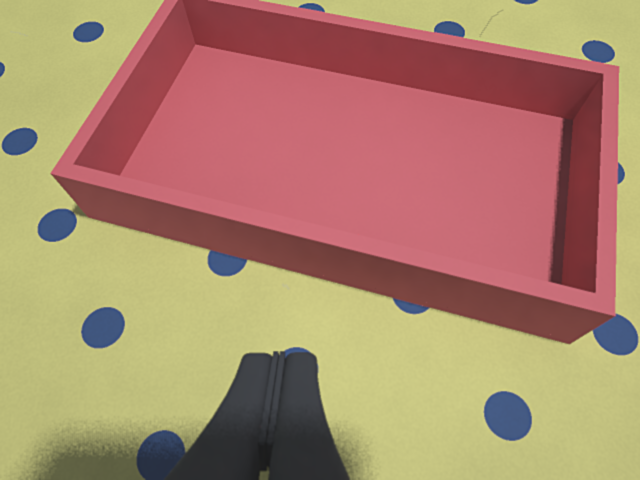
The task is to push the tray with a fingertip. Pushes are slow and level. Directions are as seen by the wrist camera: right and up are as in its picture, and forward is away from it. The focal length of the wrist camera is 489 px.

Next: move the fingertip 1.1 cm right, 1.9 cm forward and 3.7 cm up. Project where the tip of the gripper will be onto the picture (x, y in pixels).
[327, 195]

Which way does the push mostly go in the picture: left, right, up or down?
up

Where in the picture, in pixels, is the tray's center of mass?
[348, 152]

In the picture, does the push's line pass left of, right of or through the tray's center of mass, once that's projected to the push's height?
Through it

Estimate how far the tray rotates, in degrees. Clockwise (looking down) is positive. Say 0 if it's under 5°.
0

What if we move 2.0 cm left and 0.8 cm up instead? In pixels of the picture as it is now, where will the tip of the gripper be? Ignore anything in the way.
[184, 323]
